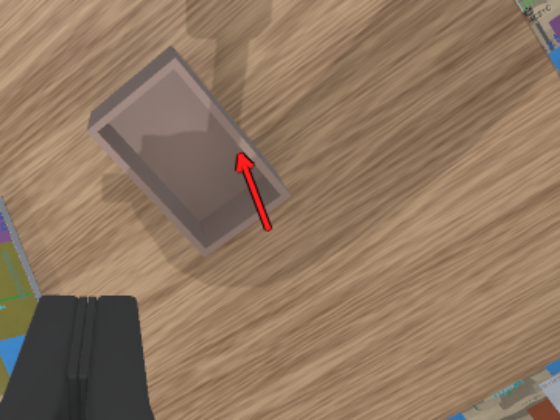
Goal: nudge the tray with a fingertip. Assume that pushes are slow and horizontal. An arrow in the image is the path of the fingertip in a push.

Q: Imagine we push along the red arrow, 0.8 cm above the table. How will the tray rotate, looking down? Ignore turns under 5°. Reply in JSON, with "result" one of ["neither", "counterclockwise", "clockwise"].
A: {"result": "counterclockwise"}

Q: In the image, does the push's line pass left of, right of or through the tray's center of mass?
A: Right of it

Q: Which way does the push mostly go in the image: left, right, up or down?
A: up

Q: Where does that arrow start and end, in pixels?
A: From [268, 228] to [240, 155]
